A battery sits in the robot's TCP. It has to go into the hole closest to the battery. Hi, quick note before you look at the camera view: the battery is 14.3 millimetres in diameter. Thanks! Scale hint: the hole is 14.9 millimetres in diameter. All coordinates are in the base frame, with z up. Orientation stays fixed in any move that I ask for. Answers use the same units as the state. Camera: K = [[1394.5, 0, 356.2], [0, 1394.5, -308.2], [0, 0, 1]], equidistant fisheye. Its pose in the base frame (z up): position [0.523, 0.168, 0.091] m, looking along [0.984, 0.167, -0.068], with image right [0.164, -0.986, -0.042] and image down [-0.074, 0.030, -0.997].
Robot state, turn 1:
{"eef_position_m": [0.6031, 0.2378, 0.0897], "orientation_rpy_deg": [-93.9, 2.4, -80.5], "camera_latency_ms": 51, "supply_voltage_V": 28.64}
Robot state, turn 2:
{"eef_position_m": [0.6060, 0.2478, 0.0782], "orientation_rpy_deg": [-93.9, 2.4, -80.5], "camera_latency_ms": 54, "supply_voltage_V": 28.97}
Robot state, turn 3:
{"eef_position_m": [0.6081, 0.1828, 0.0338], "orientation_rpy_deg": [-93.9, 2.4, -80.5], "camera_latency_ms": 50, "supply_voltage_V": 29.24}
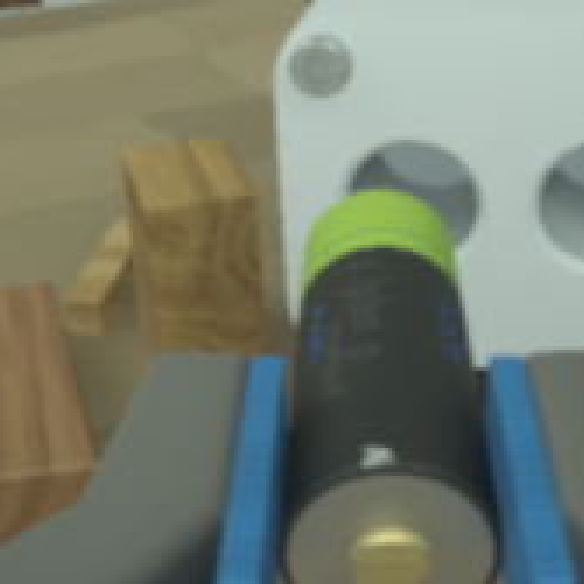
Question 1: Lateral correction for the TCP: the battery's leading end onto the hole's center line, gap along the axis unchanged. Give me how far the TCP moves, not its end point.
[0.0000, 0.0000, -0.0052]
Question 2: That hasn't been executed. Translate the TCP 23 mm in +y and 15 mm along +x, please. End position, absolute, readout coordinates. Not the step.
[0.6231, 0.2058, 0.0338]
